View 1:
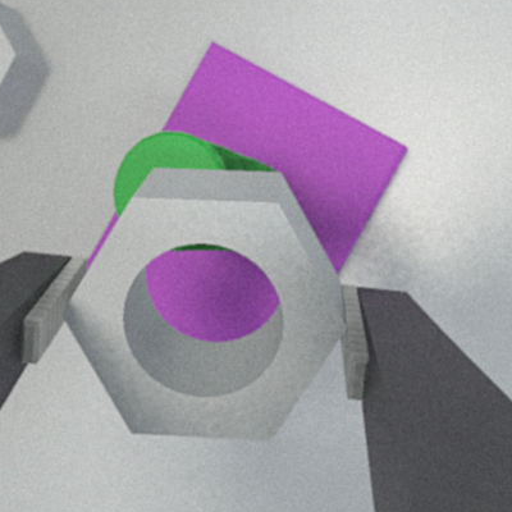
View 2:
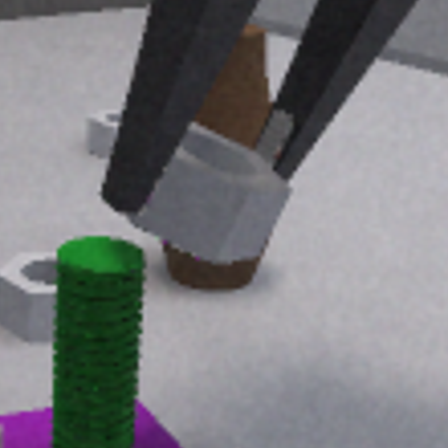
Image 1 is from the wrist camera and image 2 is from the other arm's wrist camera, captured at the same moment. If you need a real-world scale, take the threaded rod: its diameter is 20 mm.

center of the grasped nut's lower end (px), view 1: x=215, y=275
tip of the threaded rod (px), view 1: x=167, y=190
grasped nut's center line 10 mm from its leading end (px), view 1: x=208, y=300
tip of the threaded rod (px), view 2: x=101, y=251
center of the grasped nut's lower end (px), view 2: x=180, y=221
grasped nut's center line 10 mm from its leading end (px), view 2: x=200, y=181
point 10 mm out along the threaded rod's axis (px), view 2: x=103, y=207
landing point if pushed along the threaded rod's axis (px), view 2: x=178, y=253
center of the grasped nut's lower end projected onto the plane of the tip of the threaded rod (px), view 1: x=228, y=274

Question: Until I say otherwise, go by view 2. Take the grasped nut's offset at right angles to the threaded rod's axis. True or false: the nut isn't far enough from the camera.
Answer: False

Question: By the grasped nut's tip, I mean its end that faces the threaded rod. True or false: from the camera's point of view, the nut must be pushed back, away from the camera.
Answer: False
